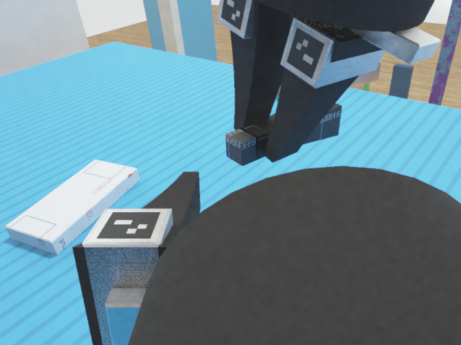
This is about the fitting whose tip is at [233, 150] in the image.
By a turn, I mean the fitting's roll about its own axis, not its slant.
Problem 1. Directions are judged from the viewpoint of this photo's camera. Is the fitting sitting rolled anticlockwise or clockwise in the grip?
Anticlockwise
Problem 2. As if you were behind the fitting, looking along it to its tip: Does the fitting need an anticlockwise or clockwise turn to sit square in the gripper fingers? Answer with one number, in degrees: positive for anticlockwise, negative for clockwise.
+16
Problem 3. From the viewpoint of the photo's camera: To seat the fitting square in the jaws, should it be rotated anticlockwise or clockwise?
Clockwise
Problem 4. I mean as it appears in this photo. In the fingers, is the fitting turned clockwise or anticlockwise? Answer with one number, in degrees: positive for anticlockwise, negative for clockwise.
+16
